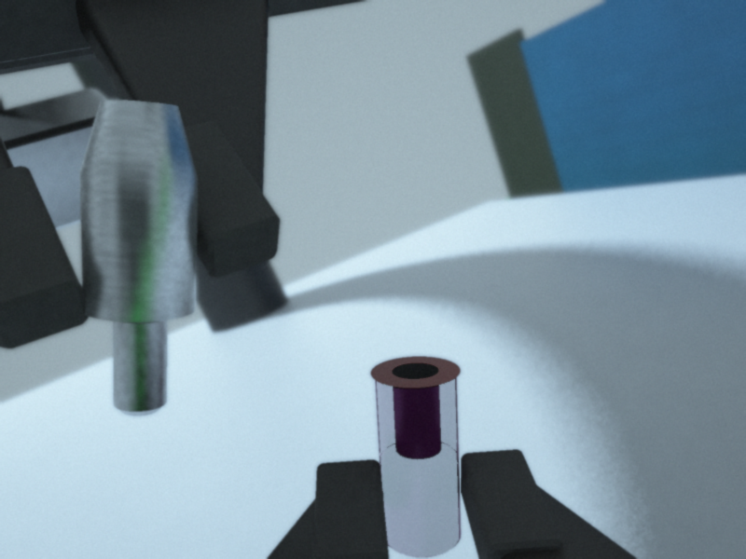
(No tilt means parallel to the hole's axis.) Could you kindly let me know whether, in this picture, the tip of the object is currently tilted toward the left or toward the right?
The tip is tilted toward the left.
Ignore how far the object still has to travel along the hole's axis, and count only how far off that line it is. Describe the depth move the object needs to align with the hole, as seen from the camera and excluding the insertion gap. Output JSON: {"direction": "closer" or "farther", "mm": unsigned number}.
{"direction": "farther", "mm": 11.0}
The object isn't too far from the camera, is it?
No, it isn't.
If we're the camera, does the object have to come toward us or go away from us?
away from us
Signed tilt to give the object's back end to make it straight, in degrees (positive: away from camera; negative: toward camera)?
-2°
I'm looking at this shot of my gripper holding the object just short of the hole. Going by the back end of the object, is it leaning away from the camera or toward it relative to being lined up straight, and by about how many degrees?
Away from the camera, 2°
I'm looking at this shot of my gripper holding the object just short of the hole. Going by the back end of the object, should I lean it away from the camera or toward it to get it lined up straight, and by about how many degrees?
Toward the camera, 2°
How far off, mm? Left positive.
32.3 mm
